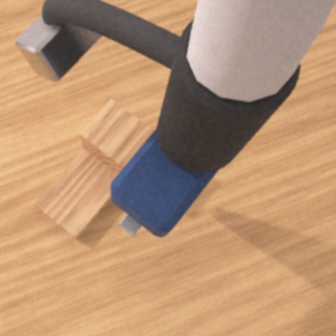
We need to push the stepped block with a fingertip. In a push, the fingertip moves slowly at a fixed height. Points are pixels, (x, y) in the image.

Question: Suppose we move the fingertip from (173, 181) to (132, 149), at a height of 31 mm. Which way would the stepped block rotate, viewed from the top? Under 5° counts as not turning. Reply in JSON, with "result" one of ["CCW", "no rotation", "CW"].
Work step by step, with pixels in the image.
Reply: In the image, it goes mostly left.
The center of mass is at (106, 157). Projected to the push's height, it's at (106, 152).
The push's line passes above the center of mass.
Pushing left, above the center of mass, turns it counterclockwise.
Answer: {"result": "CCW"}
